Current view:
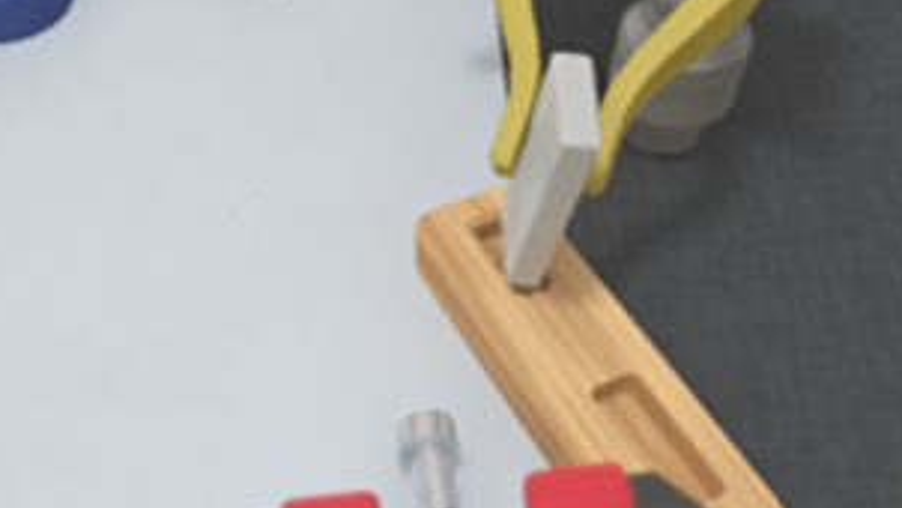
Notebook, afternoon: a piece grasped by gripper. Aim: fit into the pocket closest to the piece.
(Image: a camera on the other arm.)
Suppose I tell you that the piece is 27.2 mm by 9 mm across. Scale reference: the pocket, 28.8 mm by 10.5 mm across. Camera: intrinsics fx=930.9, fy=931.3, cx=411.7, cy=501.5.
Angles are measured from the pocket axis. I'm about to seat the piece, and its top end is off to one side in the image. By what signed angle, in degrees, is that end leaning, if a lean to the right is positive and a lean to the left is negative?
8.8°
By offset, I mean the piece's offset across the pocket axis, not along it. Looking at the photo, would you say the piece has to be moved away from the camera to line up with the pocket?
Yes
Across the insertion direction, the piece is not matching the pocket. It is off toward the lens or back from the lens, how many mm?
Toward the lens, 2 mm.
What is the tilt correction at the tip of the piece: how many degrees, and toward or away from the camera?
5.0° toward the camera
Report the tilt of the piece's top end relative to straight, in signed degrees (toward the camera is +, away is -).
+5.0°
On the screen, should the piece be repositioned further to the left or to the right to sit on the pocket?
It should be repositioned further to the left.
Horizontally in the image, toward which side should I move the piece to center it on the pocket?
The left.
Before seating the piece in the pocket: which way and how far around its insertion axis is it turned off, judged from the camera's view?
clockwise 25.7°
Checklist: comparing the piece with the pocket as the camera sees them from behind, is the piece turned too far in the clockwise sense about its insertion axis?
Yes
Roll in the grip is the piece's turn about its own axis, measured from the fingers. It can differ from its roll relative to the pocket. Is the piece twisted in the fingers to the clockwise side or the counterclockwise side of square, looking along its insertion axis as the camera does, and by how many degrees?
the counterclockwise side, 23.5 degrees
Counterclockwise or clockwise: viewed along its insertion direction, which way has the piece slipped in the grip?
It has slipped counterclockwise in the grip.
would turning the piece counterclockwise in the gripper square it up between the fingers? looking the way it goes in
no
